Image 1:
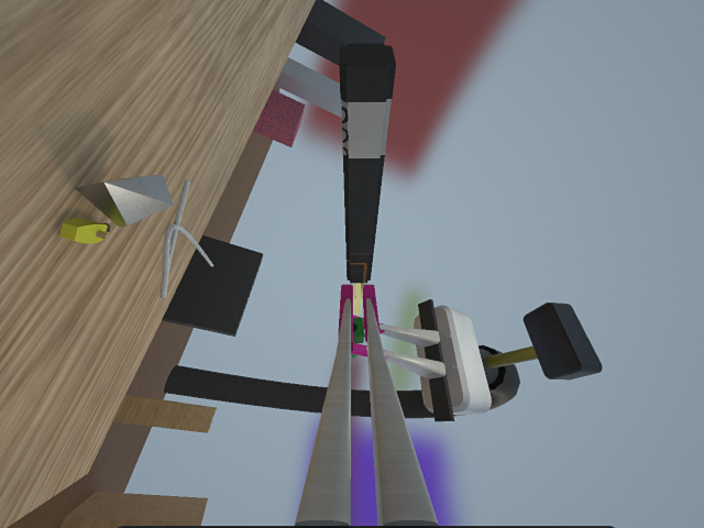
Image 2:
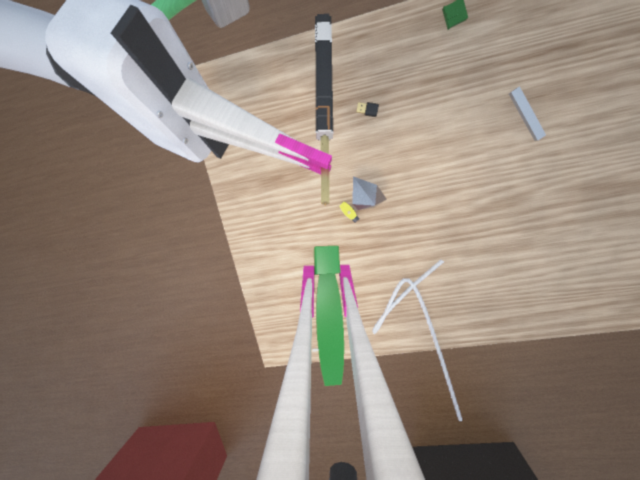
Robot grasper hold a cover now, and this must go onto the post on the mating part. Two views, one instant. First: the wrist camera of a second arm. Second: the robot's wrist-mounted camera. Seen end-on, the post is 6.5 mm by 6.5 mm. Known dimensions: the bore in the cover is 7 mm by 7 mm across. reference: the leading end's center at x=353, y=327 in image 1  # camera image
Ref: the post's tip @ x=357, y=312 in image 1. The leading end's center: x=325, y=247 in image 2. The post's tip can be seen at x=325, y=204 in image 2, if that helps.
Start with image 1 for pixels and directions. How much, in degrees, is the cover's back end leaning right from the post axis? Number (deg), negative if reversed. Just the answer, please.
0

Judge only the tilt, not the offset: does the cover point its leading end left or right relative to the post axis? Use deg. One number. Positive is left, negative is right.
0

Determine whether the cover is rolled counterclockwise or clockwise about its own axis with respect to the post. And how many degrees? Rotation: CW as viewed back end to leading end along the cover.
Clockwise, 5°

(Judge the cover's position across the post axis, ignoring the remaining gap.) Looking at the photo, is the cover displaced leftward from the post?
Yes

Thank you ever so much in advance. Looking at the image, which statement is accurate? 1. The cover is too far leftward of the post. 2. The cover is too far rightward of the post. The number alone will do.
1

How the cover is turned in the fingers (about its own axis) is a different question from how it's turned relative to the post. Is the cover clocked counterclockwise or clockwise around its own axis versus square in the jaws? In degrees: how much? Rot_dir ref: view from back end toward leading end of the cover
Clockwise, 5°

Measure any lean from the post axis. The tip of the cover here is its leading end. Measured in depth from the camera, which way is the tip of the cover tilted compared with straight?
Toward the camera

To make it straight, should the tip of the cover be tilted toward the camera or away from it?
The tip should be tilted 2° away from the camera.
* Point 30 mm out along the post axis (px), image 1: x=356, y=326
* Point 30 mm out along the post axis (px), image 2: x=325, y=243
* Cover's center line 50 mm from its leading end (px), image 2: x=329, y=317
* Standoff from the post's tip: 32.3 mm
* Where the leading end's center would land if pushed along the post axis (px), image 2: x=325, y=205
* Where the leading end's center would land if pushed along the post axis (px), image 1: x=353, y=312

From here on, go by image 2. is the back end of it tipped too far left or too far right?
right

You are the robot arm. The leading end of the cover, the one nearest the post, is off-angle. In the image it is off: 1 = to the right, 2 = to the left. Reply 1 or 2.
2
